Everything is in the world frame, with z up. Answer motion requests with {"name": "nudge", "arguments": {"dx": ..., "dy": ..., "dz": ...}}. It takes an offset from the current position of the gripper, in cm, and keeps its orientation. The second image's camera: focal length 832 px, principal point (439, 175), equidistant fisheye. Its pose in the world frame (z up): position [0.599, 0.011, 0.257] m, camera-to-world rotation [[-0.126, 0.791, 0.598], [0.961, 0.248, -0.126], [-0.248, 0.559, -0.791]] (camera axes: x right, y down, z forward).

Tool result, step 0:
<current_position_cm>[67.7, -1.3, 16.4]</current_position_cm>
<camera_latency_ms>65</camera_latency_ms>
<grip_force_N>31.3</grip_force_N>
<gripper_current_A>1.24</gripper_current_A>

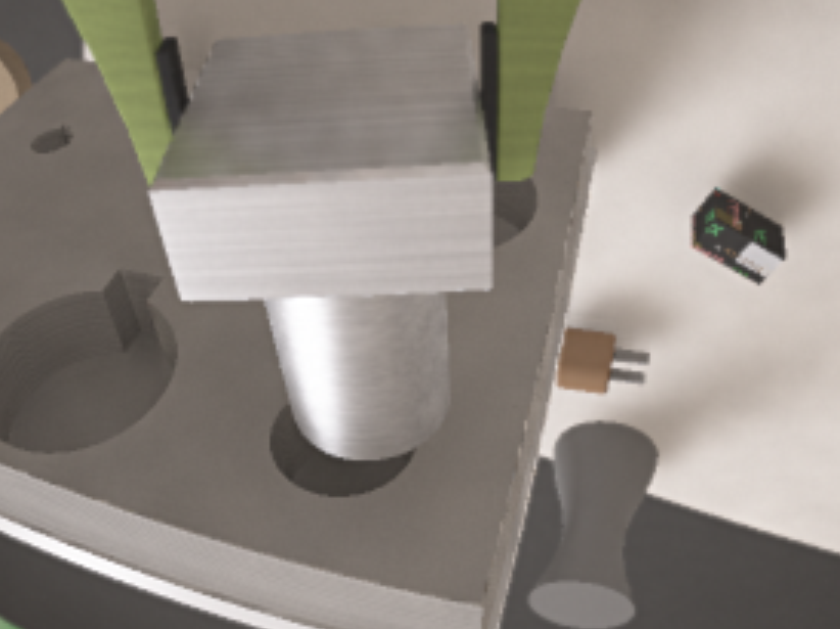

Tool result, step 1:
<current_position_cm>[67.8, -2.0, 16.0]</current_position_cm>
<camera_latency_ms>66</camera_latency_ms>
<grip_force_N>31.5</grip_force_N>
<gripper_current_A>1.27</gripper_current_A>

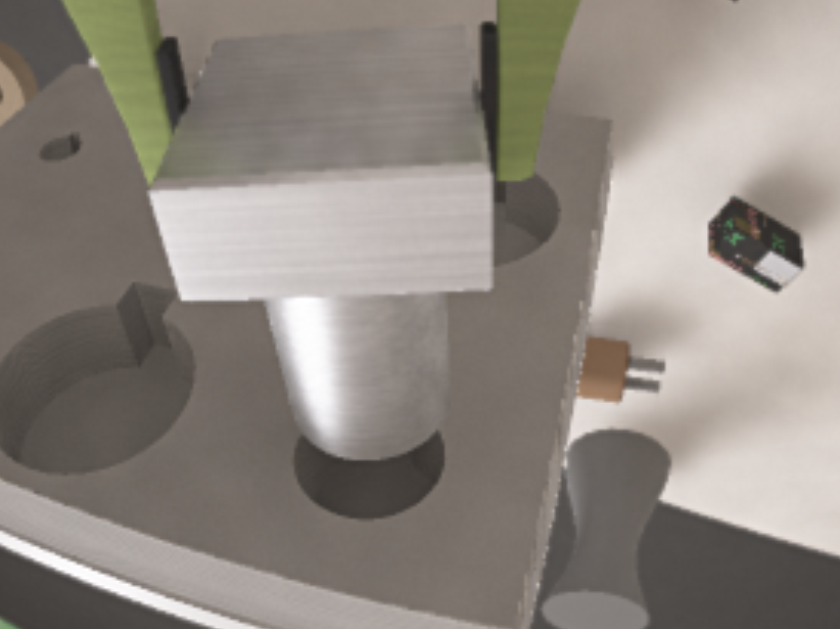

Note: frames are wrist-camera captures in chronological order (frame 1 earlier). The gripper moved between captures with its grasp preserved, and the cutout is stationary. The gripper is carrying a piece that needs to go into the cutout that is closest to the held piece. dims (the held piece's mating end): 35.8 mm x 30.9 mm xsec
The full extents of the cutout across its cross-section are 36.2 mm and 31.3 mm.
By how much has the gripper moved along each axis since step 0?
[0.1, -0.7, -0.4]
